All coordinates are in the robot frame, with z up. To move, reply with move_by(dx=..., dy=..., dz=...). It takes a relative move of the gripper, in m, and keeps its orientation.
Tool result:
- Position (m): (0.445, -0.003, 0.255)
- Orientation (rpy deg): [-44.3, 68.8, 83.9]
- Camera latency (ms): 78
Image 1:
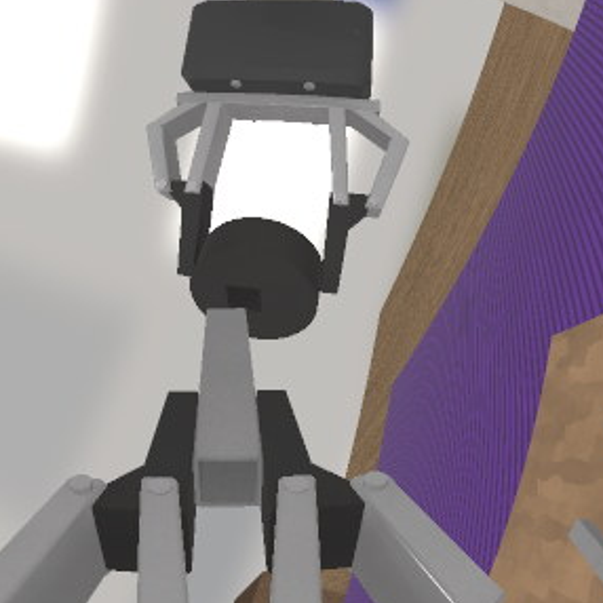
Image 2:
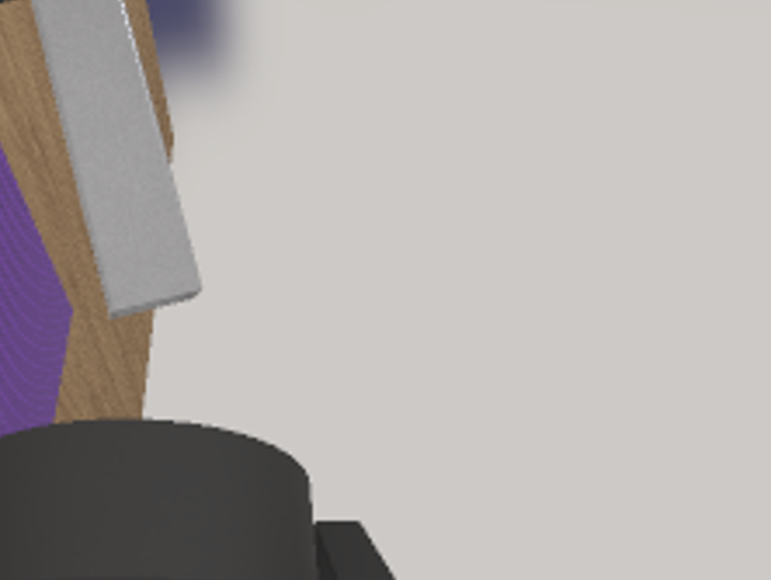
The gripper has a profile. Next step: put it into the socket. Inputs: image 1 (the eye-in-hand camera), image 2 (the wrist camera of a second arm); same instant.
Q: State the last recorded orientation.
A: [-44.3, 68.8, 83.9]
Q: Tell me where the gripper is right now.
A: (0.445, -0.003, 0.255)
